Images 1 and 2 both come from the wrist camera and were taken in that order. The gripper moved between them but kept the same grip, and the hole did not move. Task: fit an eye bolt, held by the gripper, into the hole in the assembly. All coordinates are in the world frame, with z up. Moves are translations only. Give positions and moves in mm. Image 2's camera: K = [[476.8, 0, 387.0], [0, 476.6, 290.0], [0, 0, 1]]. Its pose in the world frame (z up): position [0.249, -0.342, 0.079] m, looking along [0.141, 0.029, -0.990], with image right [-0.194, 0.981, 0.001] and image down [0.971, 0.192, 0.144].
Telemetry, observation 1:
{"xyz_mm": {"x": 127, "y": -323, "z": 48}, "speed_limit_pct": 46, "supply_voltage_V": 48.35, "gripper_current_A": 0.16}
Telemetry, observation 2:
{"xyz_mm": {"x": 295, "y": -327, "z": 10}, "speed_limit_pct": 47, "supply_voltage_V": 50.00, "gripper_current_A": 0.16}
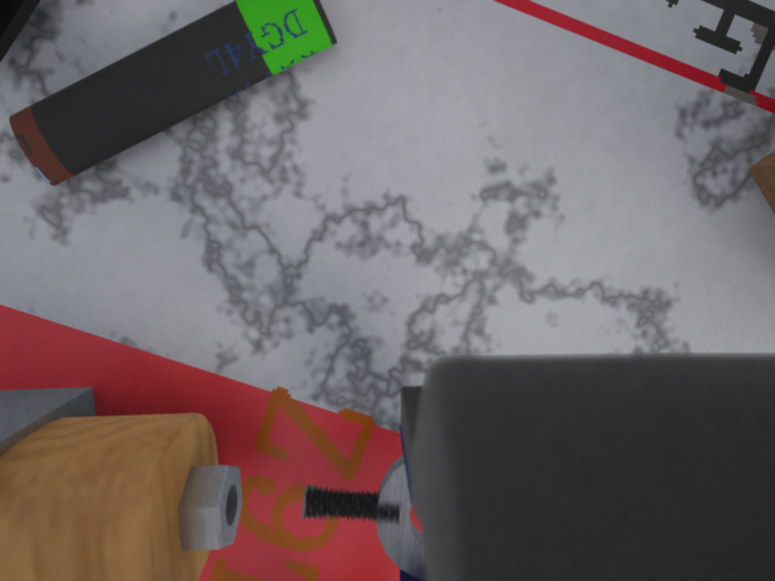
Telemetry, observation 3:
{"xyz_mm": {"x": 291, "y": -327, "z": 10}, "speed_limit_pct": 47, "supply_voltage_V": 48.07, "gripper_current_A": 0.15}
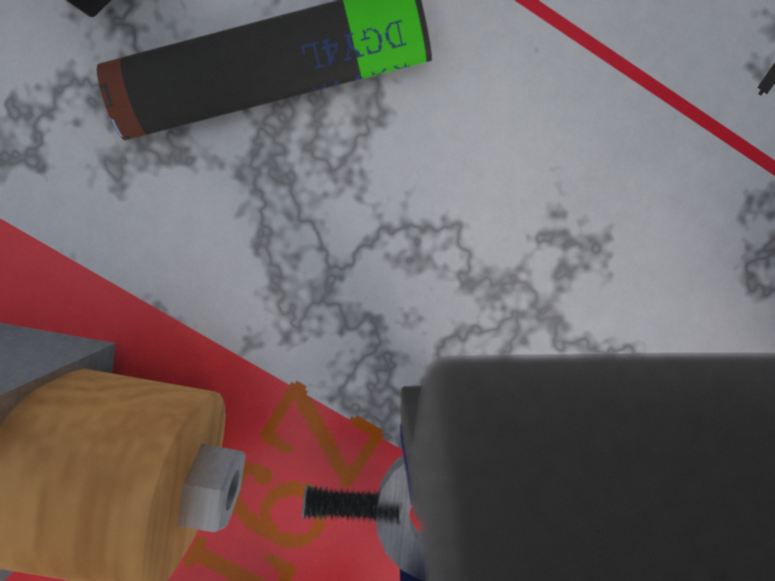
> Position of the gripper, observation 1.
{"x": 127, "y": -323, "z": 48}
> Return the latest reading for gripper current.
0.15 A
